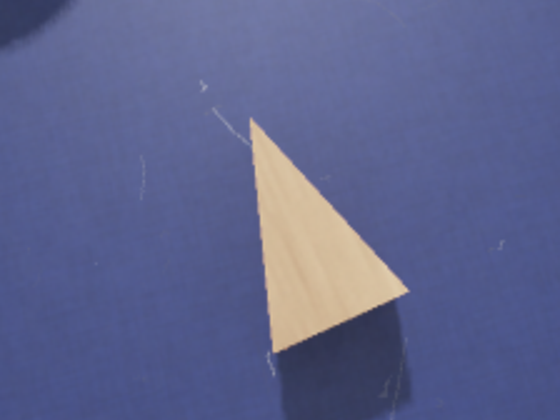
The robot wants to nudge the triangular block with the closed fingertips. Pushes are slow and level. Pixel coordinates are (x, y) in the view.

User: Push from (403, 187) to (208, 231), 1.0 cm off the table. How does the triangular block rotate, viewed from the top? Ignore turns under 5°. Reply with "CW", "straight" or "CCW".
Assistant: CCW
